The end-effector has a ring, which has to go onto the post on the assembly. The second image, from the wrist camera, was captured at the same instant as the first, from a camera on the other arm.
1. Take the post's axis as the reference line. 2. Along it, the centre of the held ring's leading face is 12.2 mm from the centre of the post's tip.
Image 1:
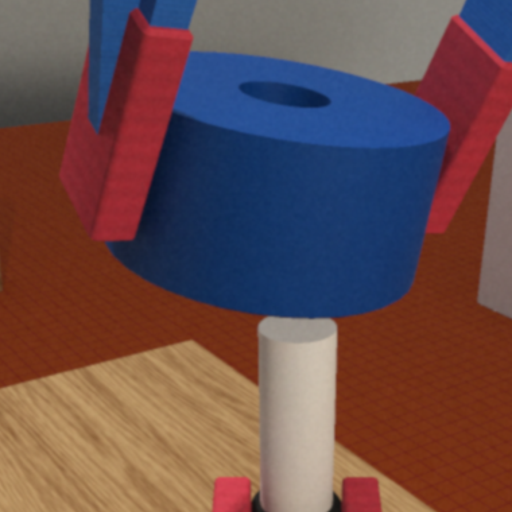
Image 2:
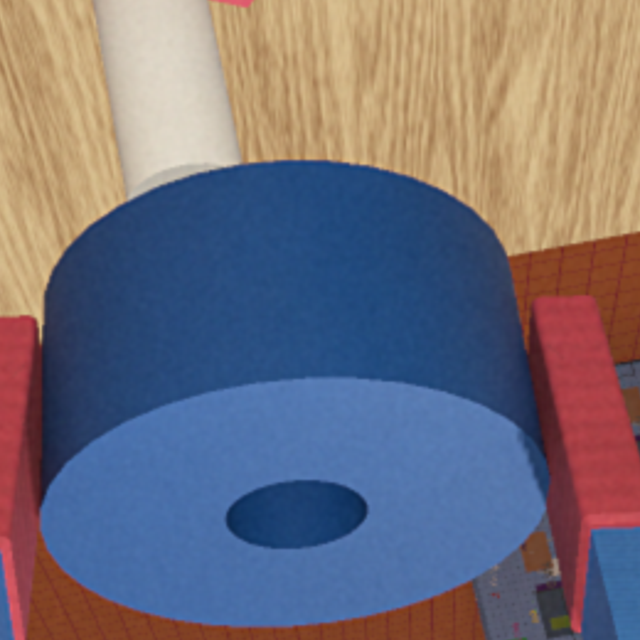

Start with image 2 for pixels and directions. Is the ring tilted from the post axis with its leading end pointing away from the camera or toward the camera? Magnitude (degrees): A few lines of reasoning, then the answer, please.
If it were straight, the ring would be seen about 63° from end-on
It's seen about 56° from end-on
Its rear end leans 63 - 56 = 7° toward the camera, so its leading end points away from the camera
=> away, 7°

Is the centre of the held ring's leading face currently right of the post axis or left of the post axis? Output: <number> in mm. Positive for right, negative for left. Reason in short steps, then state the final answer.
Leading end at [278, 305], post at [187, 196]
Gap along the axis ≈ 12.2 mm
Pushed straight on, it lands at [252, 185]
Its miss has a component of 65.3 px right
Scale that way ≈ 11.33 px/mm
Offset = 65.3 / 11.33 = 5.8 mm
=> 5.8

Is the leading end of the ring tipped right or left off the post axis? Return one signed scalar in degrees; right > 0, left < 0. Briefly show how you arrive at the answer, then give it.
Leading end at [278, 305]
10 mm back along its center line: [287, 406]
If it were straight, that would be at [300, 411]
The difference has a component of 12.8 px left
At about 12.24 px/mm, that's 12.8 / 12.24 = 1.0 mm
Its rear end leans asin(1.0 / 10) = 6° that way, so its leading end points right
=> 6
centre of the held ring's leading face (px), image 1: [260, 249]
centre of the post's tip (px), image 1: [297, 327]
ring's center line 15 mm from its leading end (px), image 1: [278, 134]
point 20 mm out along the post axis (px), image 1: [298, 182]
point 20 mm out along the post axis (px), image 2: [227, 400]
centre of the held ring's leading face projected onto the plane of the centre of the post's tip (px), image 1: [261, 336]

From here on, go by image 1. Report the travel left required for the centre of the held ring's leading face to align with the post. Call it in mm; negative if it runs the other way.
-4.9

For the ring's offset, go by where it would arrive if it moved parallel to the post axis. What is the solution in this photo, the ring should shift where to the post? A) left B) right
B
